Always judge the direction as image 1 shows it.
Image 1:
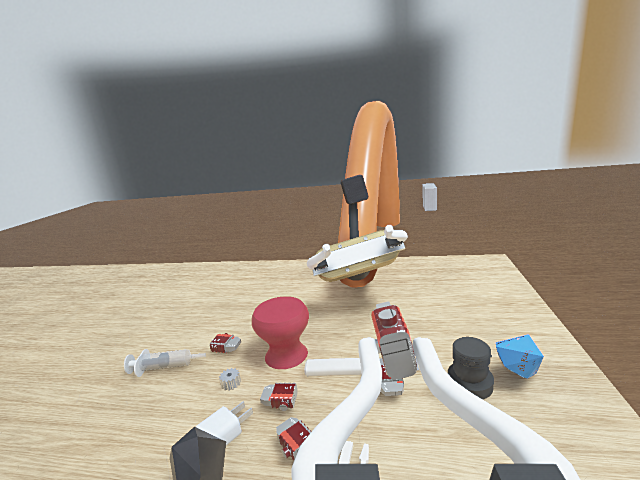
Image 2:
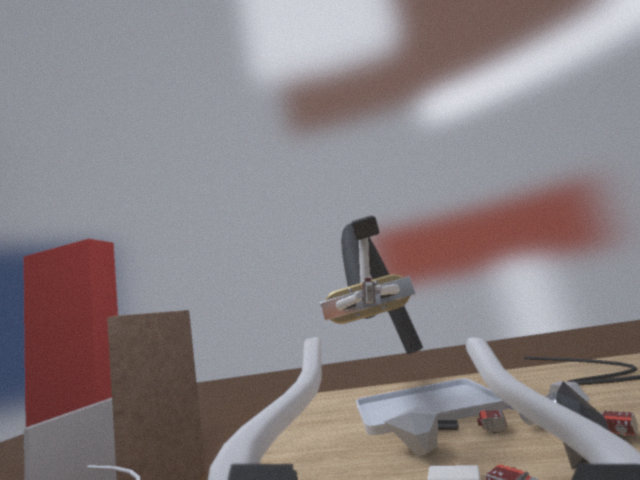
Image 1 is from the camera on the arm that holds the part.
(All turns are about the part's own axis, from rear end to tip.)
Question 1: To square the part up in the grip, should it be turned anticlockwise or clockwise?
Clockwise

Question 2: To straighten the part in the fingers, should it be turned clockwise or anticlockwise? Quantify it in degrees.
Clockwise, 15°
